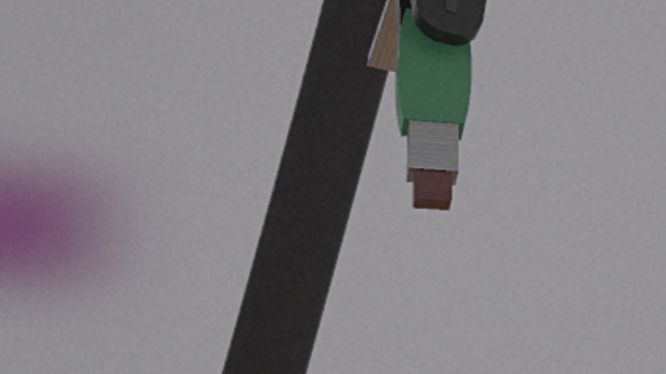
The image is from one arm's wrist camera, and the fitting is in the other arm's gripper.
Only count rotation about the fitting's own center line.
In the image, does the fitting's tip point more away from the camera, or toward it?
Toward
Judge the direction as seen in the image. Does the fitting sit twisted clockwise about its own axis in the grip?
No
